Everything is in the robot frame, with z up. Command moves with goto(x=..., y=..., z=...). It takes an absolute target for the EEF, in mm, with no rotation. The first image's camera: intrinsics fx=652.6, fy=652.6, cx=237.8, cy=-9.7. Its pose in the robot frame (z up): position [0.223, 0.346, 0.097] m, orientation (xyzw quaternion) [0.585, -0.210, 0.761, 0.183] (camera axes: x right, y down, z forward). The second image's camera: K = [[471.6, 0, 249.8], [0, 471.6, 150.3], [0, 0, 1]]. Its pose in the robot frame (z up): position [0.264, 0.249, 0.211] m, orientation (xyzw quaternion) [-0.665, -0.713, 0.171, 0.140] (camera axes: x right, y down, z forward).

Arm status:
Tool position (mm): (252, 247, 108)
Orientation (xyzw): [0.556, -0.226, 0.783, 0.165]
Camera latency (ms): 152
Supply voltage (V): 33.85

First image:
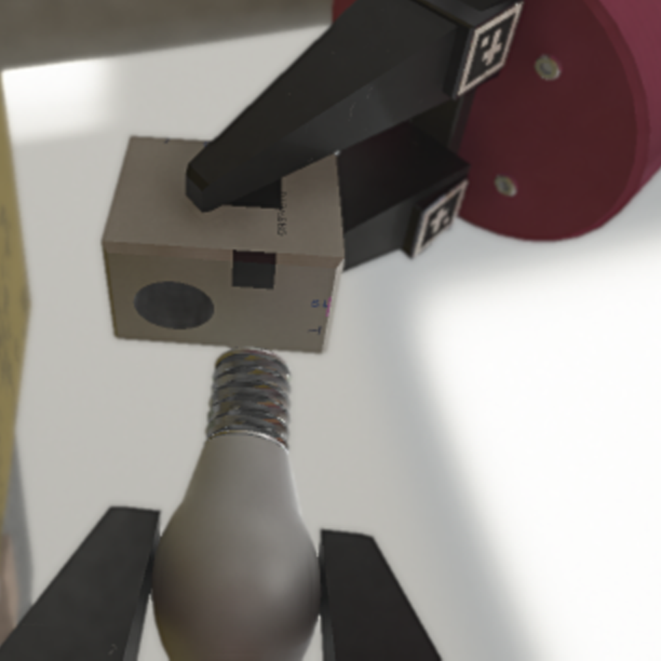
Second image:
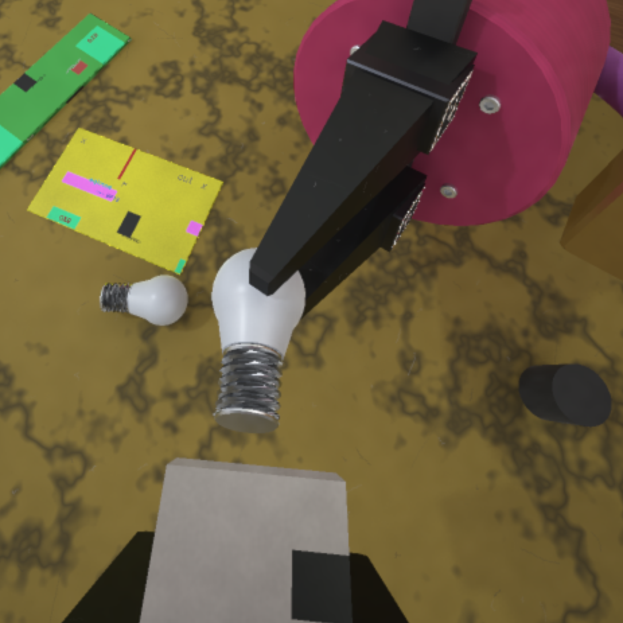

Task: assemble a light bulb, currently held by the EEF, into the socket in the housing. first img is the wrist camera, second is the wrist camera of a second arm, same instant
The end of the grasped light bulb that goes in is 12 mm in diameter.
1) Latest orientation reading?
[0.556, -0.226, 0.783, 0.165]
